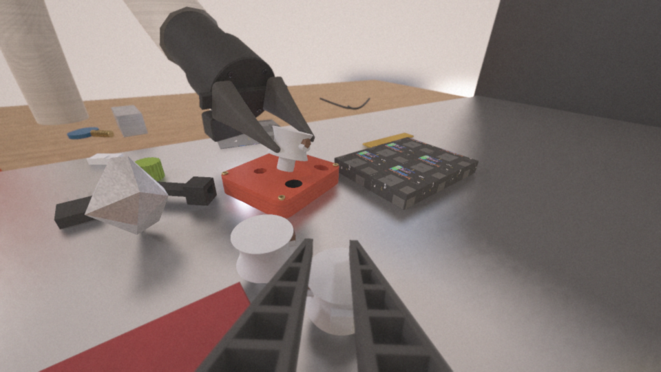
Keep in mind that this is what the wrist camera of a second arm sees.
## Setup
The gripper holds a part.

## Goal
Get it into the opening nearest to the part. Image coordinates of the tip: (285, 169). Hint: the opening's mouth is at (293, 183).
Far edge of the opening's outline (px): (293, 179)
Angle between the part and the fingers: 66 deg
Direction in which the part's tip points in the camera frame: [-0.23, 0.95, 0.21]
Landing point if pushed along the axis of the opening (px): (285, 183)
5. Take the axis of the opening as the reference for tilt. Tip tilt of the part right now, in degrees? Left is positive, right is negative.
+14°
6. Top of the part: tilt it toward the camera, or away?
Toward
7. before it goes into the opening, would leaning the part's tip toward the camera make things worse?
yes
